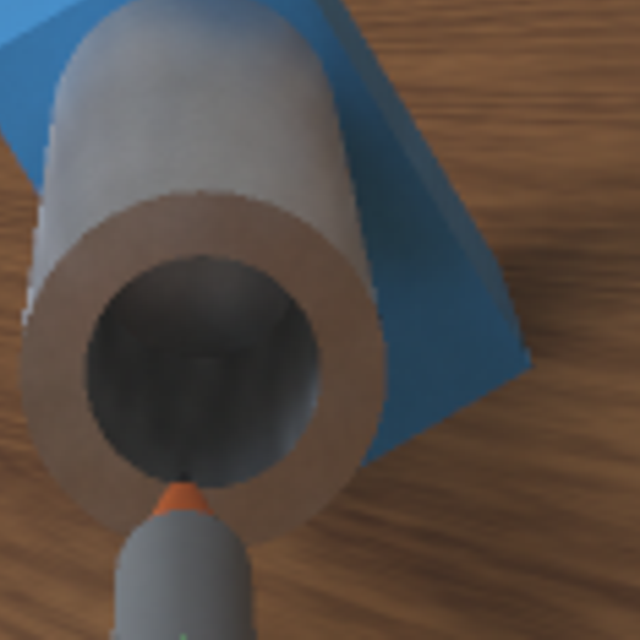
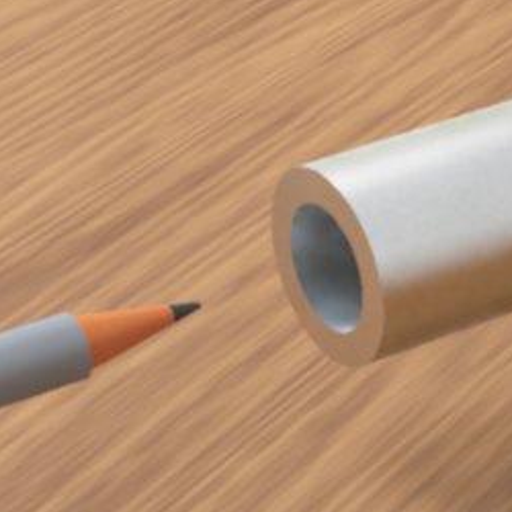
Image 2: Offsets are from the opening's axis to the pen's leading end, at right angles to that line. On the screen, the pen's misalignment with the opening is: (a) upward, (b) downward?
(a) upward
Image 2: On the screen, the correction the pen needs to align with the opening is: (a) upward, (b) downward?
(b) downward
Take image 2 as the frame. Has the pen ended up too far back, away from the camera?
Yes
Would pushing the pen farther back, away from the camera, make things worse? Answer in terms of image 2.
Yes
